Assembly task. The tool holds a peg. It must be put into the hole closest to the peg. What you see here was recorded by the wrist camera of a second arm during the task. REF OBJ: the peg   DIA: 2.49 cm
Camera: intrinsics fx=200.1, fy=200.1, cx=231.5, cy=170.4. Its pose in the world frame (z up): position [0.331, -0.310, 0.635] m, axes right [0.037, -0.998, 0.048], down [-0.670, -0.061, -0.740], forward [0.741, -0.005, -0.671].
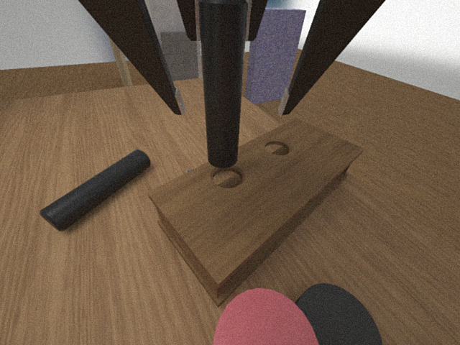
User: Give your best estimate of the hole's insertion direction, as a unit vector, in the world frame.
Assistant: [0.00, 0.00, -1.00]
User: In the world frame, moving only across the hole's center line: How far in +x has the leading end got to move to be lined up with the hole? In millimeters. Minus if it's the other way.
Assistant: -3.7
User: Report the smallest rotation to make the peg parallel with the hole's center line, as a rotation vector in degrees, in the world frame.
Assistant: [1, 0, 0]
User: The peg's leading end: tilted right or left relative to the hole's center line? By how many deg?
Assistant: right, 1°
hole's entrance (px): [227, 175]
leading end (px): [222, 160]
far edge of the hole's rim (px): [227, 165]
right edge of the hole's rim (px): [242, 176]
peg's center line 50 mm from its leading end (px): [222, 103]
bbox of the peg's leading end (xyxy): [210, 152, 235, 168]
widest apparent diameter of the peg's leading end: 25 px
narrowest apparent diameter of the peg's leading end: 16 px
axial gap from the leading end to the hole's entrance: 14.1 mm
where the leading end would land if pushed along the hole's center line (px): [222, 172]
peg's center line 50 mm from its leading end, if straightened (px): [223, 102]
